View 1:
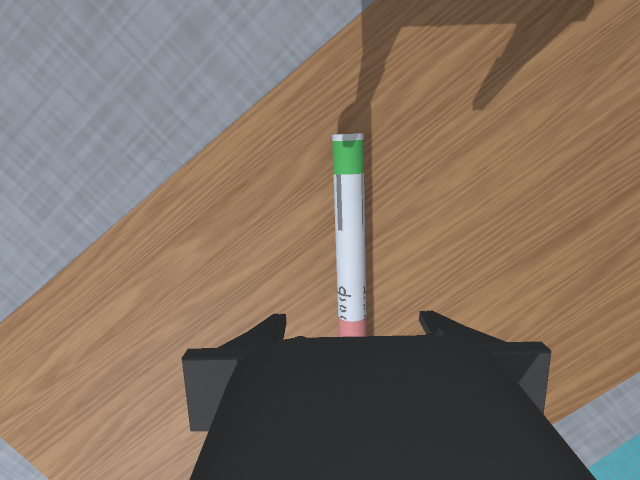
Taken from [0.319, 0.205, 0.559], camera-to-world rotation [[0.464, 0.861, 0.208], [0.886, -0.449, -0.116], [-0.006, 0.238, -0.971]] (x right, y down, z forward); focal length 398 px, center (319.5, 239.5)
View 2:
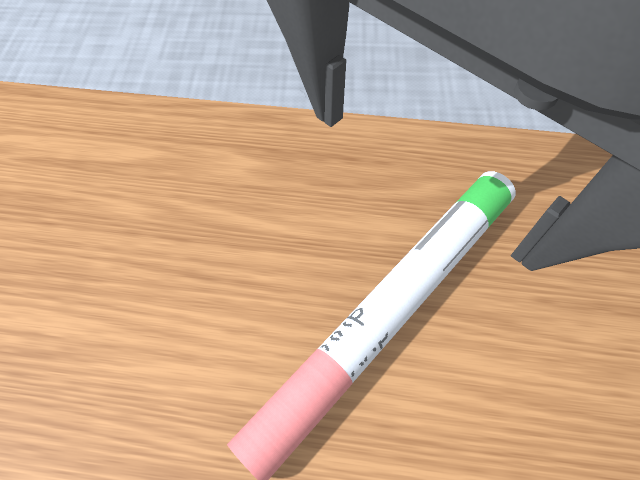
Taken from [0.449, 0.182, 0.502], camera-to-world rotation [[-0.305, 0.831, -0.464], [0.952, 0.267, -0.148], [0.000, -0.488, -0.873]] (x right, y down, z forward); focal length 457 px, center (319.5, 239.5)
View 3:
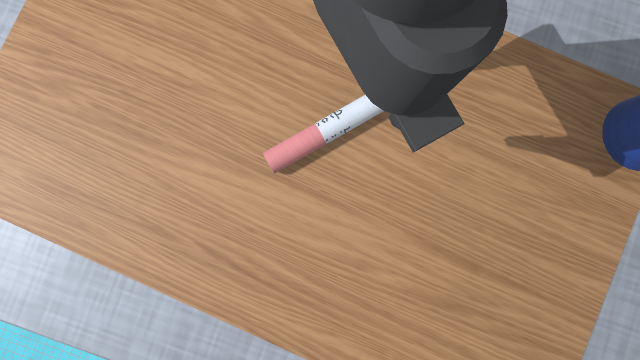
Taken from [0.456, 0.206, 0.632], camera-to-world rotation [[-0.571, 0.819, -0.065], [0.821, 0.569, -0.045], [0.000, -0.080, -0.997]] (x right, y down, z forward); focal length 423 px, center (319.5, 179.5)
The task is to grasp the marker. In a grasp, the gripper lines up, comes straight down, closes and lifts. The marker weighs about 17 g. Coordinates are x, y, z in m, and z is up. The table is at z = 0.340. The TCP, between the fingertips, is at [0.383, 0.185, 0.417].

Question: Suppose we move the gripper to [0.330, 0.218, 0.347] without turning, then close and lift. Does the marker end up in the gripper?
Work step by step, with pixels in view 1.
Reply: Open fingertips: [305, 149] and [404, 146]
Their height above the table: 0.007 m
Way in: clear.
The fingers overlap it by 0.009 m from their tips.
Width at the pads: 0.015 m
Once gripped, the pads press on it head-on.
Weight: about 17 g
Center of mass: [351, 265], 0.064 m horizontally from the middle of where it's gripped
The pads can hold that.
Answer: Yes.

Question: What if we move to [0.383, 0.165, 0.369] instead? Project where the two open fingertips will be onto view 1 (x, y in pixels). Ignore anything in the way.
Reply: [260, 294] and [360, 292]

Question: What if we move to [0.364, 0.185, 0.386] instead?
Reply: [272, 255] and [385, 252]

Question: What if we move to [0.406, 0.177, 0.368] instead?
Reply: [303, 320] and [401, 318]

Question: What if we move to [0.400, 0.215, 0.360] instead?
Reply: [362, 275] and [459, 273]
